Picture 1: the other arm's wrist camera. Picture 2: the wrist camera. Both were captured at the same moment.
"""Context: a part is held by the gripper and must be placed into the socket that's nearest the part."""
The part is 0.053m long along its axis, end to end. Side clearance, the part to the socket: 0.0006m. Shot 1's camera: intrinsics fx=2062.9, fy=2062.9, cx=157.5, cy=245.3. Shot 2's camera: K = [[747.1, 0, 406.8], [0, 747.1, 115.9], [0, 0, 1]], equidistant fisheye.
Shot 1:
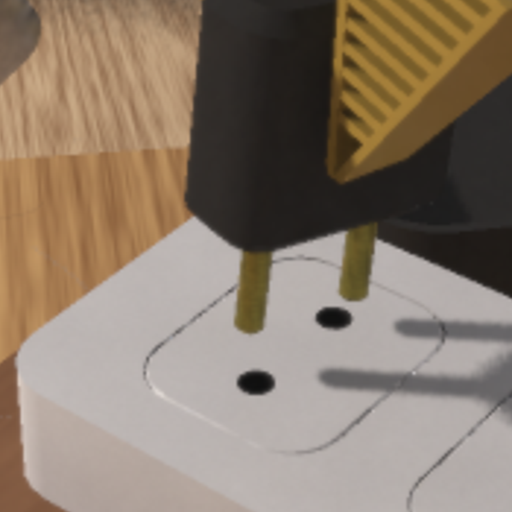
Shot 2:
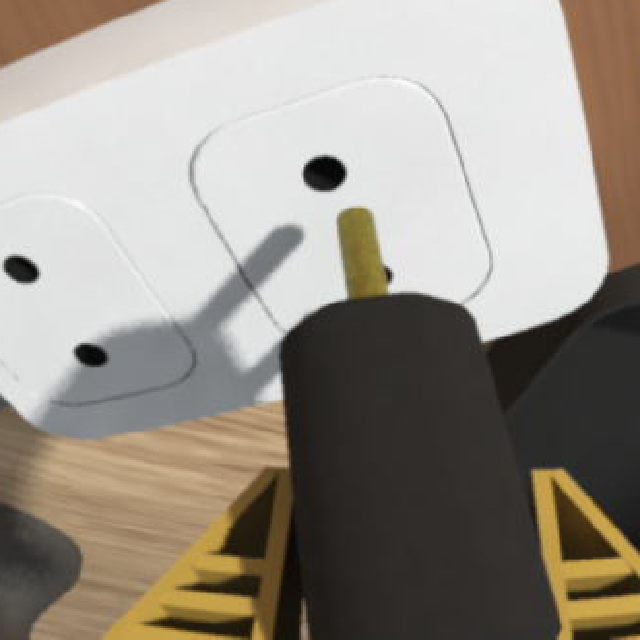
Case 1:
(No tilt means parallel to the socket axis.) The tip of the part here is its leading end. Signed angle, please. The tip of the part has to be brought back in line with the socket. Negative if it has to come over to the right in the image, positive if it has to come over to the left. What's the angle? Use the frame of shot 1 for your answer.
-5°
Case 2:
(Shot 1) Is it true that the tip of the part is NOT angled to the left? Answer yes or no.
no
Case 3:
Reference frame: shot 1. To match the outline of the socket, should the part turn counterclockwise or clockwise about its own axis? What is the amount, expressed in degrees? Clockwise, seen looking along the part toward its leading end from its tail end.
counterclockwise, 16 degrees
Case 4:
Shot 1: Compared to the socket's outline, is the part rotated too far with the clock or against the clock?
with
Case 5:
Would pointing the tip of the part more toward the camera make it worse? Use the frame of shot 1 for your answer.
Yes
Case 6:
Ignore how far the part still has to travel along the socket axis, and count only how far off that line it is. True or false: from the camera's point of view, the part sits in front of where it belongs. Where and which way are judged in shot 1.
False
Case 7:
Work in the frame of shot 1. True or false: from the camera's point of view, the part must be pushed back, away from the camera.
False
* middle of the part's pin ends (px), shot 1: (301, 311)
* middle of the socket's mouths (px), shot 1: (295, 349)
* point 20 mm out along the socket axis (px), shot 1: (298, 239)
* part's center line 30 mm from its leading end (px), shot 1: (325, 127)
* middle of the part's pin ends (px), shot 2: (357, 268)
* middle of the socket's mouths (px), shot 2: (350, 229)
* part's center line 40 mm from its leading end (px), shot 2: (413, 581)
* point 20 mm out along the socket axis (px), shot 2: (363, 344)
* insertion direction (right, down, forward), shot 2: [-0.13, -0.52, 0.84]
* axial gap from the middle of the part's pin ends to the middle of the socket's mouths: 6.3 mm
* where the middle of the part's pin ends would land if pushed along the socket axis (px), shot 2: (353, 235)
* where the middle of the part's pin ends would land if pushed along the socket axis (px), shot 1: (300, 345)
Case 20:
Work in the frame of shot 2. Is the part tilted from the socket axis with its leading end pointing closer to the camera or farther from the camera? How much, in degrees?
closer, 8 degrees
